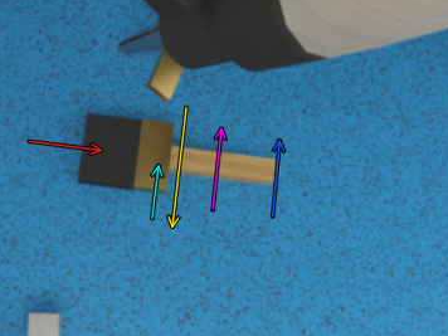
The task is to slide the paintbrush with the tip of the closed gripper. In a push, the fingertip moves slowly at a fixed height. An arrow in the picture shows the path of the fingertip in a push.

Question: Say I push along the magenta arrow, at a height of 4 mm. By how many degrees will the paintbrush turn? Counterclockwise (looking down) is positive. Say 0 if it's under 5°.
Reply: 30
